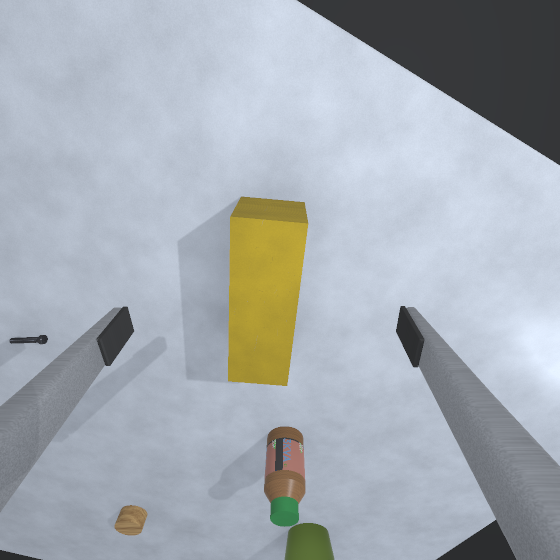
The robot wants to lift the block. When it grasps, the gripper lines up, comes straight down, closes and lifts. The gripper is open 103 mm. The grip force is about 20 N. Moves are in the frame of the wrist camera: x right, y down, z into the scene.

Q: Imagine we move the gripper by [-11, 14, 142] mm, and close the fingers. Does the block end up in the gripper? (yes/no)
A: yes

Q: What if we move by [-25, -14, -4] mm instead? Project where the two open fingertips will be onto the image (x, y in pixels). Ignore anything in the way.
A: [59, 283] and [334, 282]

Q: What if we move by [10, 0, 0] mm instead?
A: [157, 318] and [424, 318]

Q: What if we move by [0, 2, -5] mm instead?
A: [125, 325] and [402, 325]

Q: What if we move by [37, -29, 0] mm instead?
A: [227, 243] and [495, 241]
